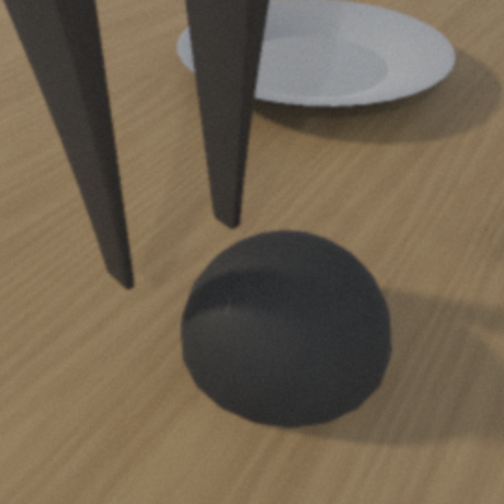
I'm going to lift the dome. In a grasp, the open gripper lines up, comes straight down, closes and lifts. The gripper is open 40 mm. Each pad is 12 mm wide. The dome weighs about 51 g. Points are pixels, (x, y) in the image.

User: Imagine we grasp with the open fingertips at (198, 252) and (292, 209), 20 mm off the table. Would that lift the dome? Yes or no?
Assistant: No
